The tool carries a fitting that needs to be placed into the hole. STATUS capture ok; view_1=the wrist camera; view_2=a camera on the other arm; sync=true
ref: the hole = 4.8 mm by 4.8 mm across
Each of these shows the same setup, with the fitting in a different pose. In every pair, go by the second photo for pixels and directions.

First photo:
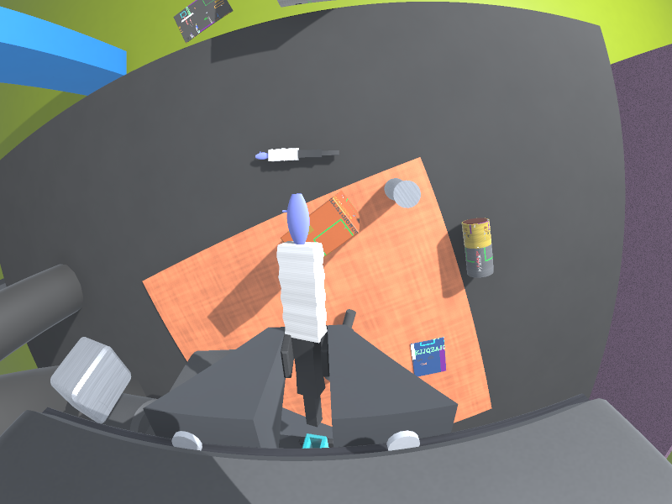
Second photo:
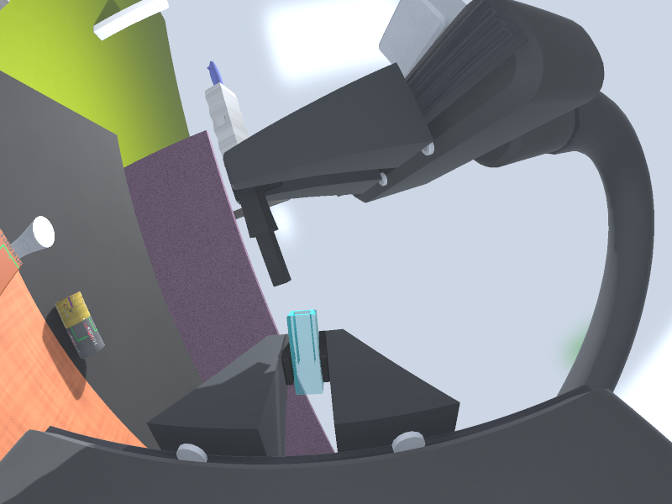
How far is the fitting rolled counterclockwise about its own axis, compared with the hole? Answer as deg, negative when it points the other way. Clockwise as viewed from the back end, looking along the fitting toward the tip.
-11
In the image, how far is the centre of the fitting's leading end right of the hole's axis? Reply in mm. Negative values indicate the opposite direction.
-5
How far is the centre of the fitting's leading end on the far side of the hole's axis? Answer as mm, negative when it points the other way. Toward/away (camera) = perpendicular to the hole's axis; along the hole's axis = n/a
1
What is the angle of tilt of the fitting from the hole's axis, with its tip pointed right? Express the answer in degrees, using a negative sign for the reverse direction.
15
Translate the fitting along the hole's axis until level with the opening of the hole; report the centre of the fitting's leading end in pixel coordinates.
[285, 313]
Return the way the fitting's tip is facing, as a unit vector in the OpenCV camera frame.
[0.34, 0.94, 0.02]

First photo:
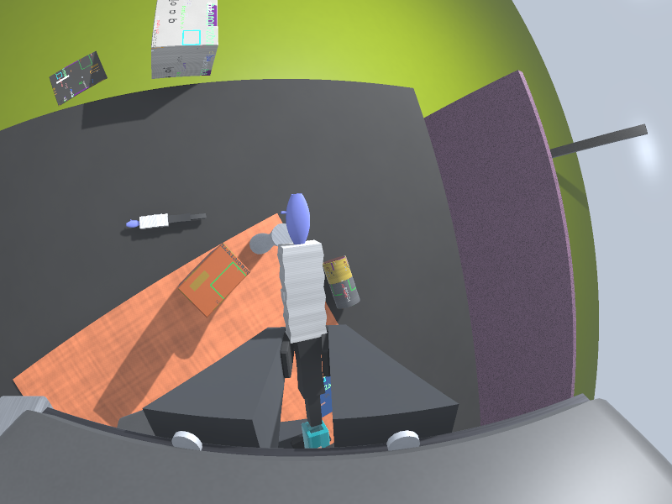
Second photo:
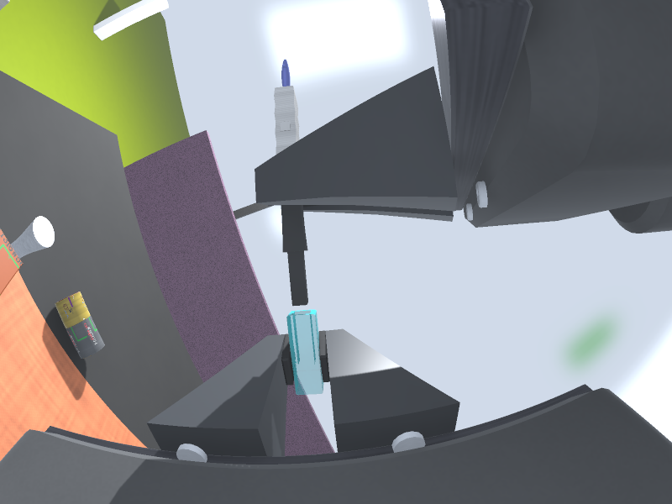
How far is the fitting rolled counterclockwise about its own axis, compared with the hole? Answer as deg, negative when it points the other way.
0
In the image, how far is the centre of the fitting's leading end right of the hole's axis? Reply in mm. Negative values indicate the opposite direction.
0
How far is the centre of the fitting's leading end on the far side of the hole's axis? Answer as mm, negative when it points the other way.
0
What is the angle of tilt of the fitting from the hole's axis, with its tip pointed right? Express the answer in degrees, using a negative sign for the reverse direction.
0
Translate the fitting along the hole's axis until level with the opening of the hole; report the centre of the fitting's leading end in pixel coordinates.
[301, 312]
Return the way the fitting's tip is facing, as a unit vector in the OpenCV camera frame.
[0.08, 1.00, 0.00]

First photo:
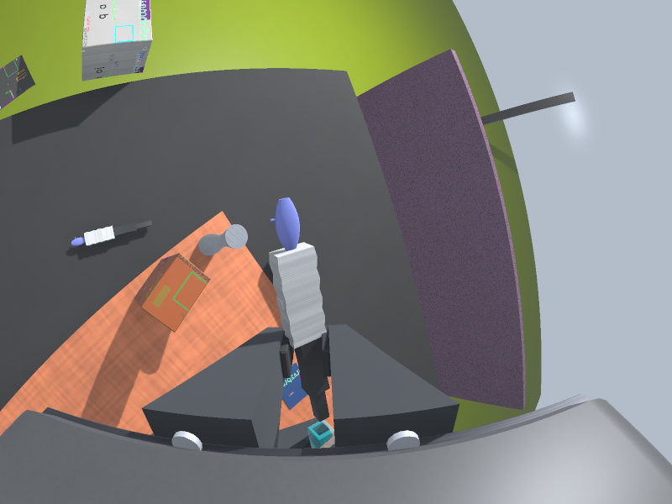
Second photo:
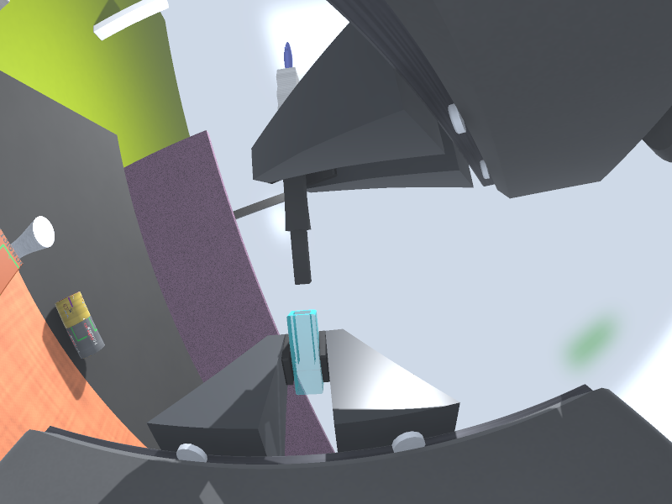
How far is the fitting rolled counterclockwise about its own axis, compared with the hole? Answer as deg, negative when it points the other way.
-3
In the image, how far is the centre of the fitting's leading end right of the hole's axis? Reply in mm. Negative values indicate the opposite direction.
1
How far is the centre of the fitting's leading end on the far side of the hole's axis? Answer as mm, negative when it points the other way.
0
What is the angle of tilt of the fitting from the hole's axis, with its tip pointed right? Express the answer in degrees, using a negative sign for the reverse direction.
0
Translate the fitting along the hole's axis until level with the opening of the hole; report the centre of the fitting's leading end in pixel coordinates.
[306, 311]
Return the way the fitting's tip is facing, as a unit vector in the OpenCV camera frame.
[0.08, 1.00, 0.03]

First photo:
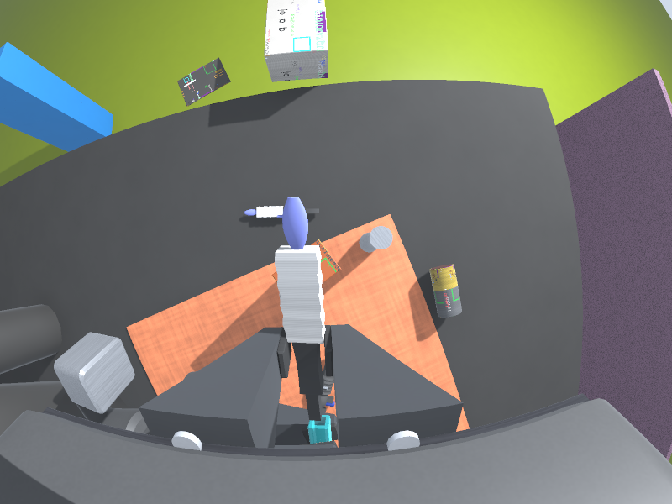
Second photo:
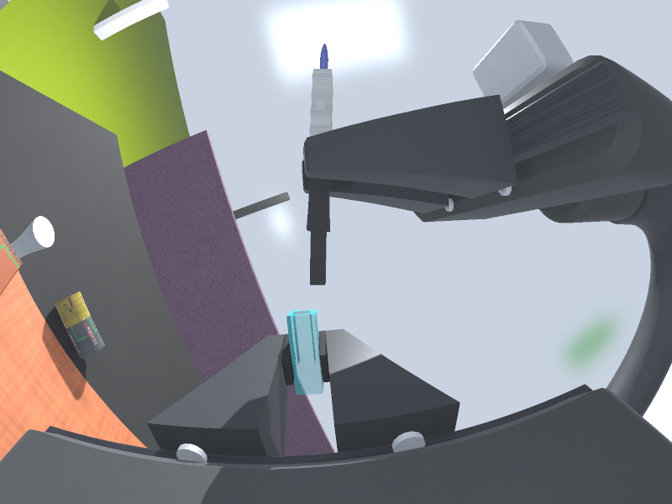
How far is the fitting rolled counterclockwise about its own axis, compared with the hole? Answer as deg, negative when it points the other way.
-1
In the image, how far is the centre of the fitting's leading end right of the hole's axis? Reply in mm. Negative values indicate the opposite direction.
5
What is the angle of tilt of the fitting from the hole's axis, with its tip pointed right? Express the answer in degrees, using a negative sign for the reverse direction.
-6
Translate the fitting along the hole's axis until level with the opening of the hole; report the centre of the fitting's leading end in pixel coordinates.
[320, 311]
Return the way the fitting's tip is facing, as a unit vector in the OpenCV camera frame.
[-0.02, 1.00, 0.00]

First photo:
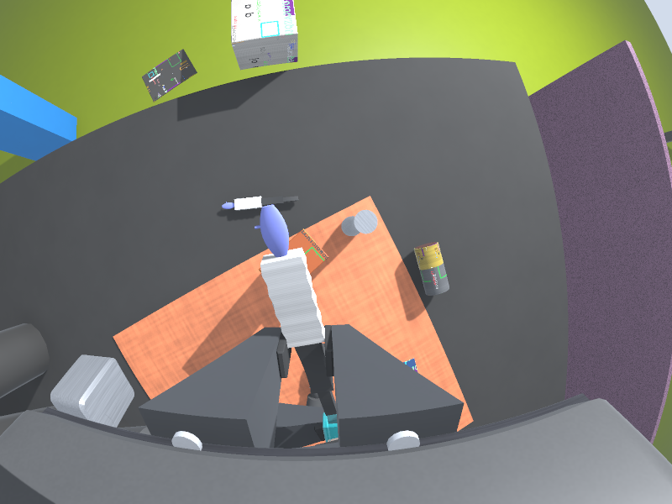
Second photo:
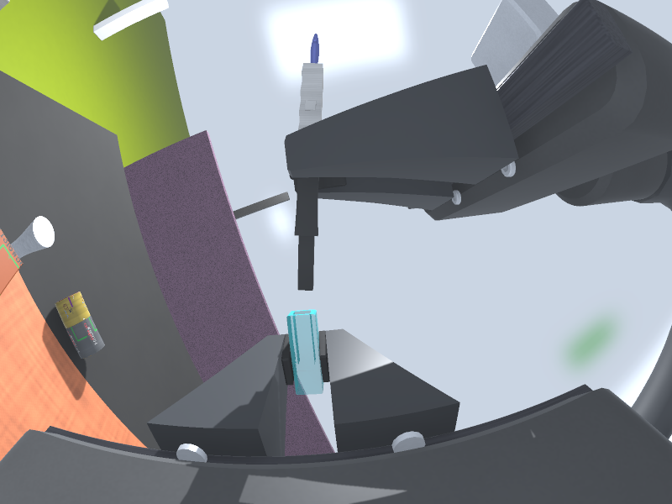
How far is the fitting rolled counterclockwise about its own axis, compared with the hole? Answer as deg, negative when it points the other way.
2
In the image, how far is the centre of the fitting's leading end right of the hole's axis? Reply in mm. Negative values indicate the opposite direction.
2
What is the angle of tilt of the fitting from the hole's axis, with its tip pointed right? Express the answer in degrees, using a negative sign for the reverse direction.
-6
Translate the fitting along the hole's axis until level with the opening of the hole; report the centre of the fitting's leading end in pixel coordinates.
[307, 311]
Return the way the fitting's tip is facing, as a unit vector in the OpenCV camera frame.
[-0.03, 0.99, 0.10]
